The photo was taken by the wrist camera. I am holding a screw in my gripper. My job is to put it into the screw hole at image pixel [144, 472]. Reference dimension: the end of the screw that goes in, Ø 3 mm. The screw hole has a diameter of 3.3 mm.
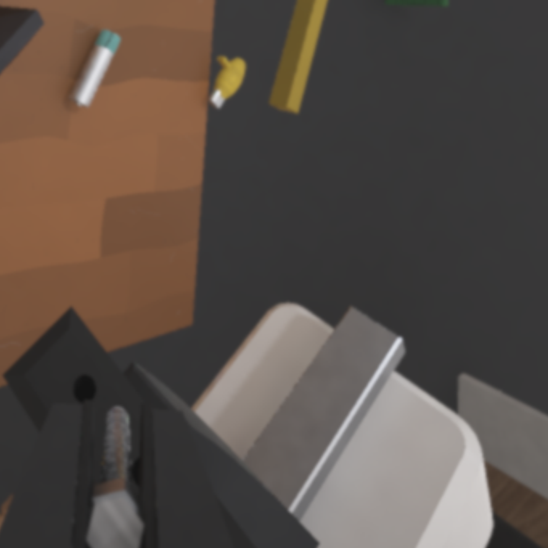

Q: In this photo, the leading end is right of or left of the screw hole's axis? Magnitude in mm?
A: left, 3.9 mm
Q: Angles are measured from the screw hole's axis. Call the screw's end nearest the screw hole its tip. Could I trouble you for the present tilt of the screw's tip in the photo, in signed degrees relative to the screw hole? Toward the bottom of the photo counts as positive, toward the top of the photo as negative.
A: -17°
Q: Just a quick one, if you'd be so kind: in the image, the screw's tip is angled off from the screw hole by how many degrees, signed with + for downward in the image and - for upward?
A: -17°
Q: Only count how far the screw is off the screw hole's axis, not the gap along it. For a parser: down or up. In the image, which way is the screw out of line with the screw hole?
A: up
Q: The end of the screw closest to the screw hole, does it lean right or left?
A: It leans right.
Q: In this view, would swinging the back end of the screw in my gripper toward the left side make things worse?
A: Yes
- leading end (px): x=117, y=420
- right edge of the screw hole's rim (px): x=157, y=472
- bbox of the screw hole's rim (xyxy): [132, 455, 157, 489]
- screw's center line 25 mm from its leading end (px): x=115, y=519
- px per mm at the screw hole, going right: 7.5
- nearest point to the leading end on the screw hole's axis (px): x=151, y=474
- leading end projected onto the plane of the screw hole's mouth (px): x=114, y=423
